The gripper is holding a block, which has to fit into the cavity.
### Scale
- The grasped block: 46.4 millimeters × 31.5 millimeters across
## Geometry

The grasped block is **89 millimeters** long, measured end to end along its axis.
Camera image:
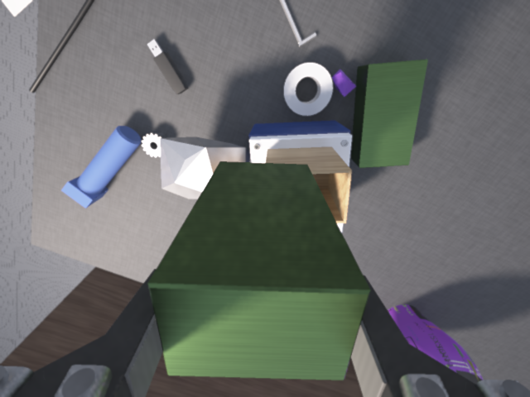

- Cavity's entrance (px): (306, 199)
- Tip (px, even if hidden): (262, 189)
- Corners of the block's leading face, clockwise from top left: (221, 162), (306, 165), (300, 214), (223, 211)
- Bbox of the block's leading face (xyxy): [221, 162, 306, 214]
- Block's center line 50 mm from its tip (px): (261, 241)
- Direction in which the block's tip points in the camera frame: [0.01, -0.43, 0.90]
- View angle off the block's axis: 23°
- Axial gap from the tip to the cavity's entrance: 10.1 mm
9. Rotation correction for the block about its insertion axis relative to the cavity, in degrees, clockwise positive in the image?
-5
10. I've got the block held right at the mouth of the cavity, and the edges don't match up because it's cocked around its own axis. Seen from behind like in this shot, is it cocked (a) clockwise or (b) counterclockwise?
a
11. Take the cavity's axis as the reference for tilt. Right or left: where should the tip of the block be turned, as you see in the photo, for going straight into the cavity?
right
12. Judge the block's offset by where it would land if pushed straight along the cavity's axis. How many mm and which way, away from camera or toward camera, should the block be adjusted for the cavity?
13.0 mm away from the camera.
